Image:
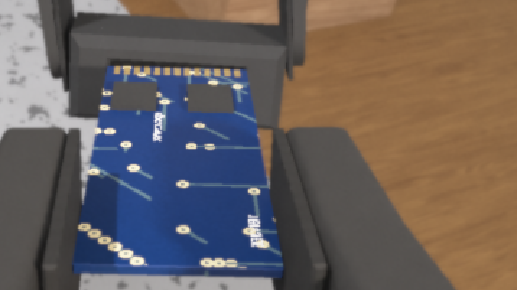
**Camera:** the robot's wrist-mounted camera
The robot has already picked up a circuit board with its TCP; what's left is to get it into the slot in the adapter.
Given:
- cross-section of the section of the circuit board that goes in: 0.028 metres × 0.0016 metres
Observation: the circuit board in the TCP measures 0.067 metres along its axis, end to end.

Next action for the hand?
Twist the circuit board 2° clockwise, as seen from its back end. Shift the circuit board 4.6 mm away from the camera. Then guide it straight in.

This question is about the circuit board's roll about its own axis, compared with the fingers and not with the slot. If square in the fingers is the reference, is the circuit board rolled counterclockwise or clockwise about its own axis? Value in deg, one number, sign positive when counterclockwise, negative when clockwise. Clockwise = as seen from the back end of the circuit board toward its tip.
-1
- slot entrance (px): (176,70)
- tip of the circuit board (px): (176,71)
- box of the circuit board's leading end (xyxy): [107, 65, 246, 76]
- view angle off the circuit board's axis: 23°
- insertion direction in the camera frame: [0.01, -0.37, 0.93]
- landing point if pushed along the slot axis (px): (177,51)
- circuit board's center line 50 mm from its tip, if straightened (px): (175,202)
